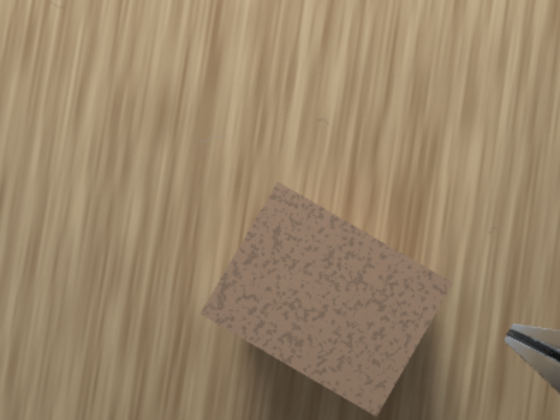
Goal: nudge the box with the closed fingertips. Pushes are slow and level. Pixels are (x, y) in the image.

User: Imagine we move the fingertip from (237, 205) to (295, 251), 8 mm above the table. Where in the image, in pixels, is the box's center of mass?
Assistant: (330, 290)

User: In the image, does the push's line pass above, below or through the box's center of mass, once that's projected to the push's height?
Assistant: Through it

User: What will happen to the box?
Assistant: It slides along with almost no turn.
